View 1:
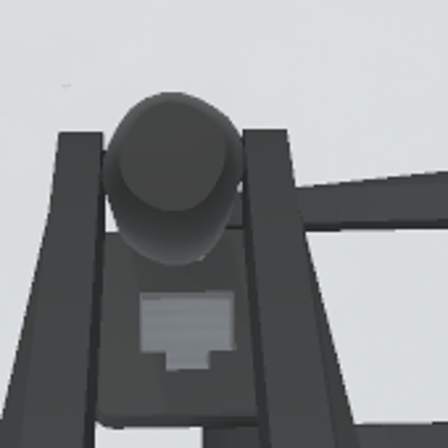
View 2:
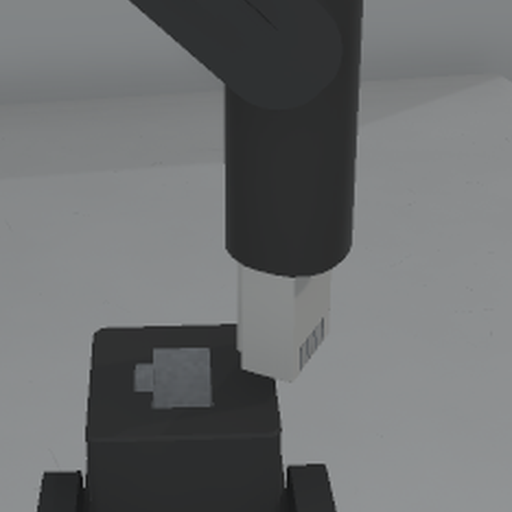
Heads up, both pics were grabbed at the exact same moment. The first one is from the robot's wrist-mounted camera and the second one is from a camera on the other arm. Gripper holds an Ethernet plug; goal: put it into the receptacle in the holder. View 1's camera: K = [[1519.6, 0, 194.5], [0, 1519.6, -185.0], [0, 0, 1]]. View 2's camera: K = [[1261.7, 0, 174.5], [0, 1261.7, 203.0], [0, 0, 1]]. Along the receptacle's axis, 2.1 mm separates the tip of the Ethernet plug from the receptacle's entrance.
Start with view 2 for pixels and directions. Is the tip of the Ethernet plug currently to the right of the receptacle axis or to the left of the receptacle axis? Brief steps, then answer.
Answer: Leading end at [286, 352], receptacle at [181, 376]
Gap along the axis ≈ 2.1 mm
Pushed straight in, it lands at [286, 366]
Its miss has a component of 104.2 px to the right
Scale that way ≈ 8.09 px/mm
Offset = 104.2 / 8.09 = 12.9 mm
Final answer: Right
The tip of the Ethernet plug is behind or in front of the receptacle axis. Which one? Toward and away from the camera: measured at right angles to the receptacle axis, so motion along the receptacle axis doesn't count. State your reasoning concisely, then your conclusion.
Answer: Leading end at [286, 352], receptacle at [181, 376]
Gap along the axis ≈ 2.1 mm
Pushed straight in, it lands at [286, 366]
Its miss has a component of 10.4 px away from the viewer
Scale that way ≈ 4.77 px/mm
Offset = 10.4 / 4.77 = 2.2 mm
Final answer: Behind
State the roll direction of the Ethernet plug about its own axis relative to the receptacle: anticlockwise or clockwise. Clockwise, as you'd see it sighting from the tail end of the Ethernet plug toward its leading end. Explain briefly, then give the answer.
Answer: Across its leading end, its midline runs from [253, 343] to [319, 361]
Matched to the receptacle, that would run from [250, 353] to [322, 351]
So it's rolled about 29° clockwise
Final answer: Clockwise
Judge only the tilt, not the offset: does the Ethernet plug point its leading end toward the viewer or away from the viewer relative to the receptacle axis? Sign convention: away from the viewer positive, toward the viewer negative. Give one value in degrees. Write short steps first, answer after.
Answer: If it were straight, the Ethernet plug would be seen about 55° from end-on
It's seen about 55° from end-on
Its tail end leans 55 - 55 = 0°
Final answer: 0
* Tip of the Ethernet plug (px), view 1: [173, 216]
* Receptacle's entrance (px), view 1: [187, 321]
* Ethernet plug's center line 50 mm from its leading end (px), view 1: [173, 159]
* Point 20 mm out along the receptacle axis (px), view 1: [188, 313]
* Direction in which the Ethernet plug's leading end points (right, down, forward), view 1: [-0.01, 0.36, 0.93]
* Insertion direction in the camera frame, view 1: [-0.01, 0.36, 0.93]
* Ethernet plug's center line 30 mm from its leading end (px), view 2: [290, 131]
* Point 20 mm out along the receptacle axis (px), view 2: [177, 235]
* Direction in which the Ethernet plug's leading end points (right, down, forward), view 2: [0.03, 0.88, 0.47]
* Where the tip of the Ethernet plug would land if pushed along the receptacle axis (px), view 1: [173, 217]
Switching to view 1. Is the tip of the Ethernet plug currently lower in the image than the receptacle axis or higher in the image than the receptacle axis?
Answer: Higher
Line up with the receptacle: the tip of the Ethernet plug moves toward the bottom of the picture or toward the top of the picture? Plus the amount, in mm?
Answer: Down, 12.9 mm
